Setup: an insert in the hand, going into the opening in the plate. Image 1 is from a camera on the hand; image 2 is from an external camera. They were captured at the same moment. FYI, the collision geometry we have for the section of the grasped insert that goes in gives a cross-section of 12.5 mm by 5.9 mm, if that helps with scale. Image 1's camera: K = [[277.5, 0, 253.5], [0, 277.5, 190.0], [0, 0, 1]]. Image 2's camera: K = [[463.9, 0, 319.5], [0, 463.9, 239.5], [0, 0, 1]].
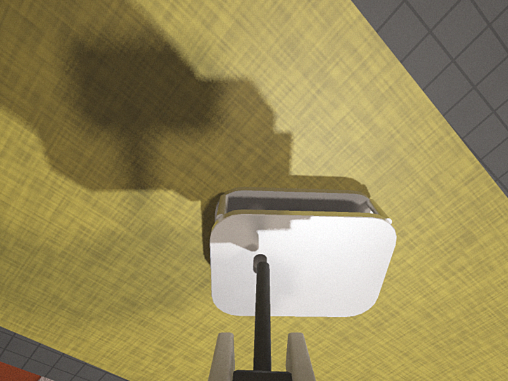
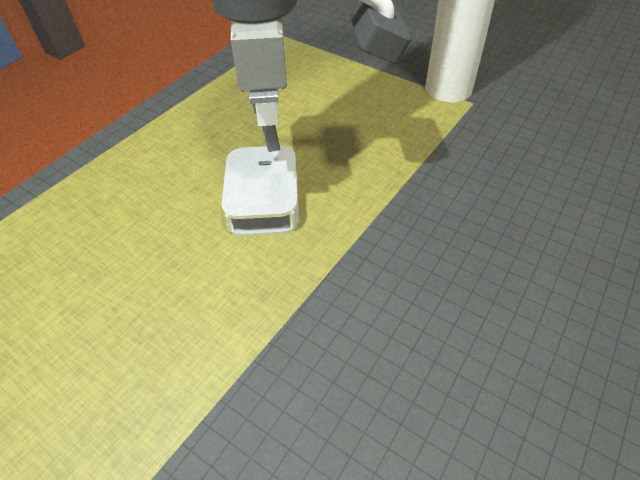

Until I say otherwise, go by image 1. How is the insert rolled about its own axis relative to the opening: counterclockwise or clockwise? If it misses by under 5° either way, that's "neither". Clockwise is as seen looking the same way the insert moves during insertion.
neither
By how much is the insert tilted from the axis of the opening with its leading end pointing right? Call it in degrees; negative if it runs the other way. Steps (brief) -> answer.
Leading end at (263, 271)
30 mm back along its center line: (262, 334)
If it were straight, that would be at (267, 329)
The difference has a component of 5.5 px left
At about 2.74 px/mm, that's 5.5 / 2.74 = 2.0 mm
Its rear end leans asin(2.0 / 30) = 4° that way, so its leading end points right
Final answer: 4
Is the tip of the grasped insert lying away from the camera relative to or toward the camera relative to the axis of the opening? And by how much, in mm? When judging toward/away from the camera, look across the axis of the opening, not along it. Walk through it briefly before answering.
Image 1: leading end at (263, 271), opening at (259, 264)
Image 2: leading end at (274, 149), opening at (265, 162)
Let g be the gap along the axis, d the offset away from image 1's camera, and s the offset to the right in image 1
s ≈ 1.3 mm
In image 1 it looks 3.1 mm out along the axis: 0.66 g + 0.75 d = 3.1
In image 2 it looks 10.4 mm across the axis (right is positive): -1.0 d = 10.4
Solving: g = 16.5 mm, d = -10.4 mm
Final answer: Toward, 10.4 mm
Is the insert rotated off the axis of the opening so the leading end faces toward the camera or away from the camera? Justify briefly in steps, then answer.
If it were straight, the insert would be seen about 43° from end-on
It's seen about 48° from end-on
Its rear end leans 48 - 43 = 5° away from the camera, so its leading end points toward the camera
Final answer: Toward
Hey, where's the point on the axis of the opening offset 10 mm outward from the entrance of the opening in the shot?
(260, 278)
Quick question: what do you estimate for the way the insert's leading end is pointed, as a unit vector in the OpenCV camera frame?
[0.03, -0.53, 0.85]
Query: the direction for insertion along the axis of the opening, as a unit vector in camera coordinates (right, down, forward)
[-0.03, -0.44, 0.90]
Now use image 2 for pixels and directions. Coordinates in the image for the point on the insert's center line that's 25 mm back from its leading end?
(269, 127)
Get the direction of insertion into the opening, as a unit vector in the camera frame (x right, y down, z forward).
[0.02, 0.63, 0.78]
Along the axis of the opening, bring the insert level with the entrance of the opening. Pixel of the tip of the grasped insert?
(275, 162)
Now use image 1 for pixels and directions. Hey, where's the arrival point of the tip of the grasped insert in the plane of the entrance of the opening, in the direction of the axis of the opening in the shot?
(261, 248)
